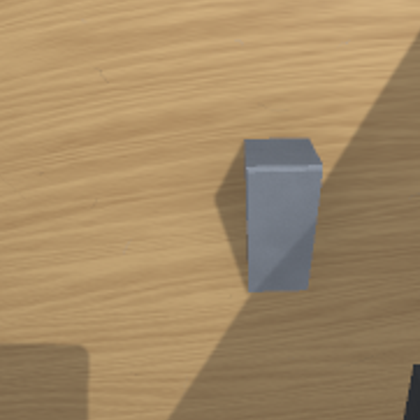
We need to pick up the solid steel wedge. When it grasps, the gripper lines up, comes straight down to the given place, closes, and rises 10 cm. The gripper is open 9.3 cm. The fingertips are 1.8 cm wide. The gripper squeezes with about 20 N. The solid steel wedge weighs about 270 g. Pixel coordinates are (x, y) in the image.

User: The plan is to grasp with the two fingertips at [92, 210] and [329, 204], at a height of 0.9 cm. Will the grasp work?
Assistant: Yes
